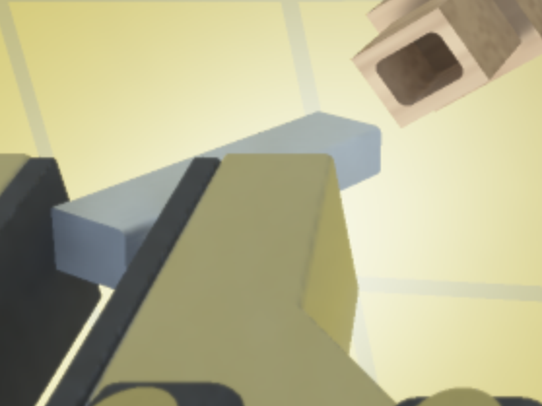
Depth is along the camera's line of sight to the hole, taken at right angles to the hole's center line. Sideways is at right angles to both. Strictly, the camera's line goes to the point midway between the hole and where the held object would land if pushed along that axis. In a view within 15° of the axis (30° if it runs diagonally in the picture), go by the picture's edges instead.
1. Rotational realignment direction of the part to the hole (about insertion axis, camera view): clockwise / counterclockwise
counterclockwise
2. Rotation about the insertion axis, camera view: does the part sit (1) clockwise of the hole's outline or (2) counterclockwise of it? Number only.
1
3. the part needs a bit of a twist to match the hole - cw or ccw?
ccw
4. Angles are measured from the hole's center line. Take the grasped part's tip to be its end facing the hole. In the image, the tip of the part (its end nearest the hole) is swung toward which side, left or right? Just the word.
right
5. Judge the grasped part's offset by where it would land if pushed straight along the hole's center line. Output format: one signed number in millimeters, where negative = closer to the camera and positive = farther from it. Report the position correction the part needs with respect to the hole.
-1
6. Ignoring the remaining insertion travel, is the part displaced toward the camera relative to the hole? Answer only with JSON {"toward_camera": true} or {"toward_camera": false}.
{"toward_camera": false}
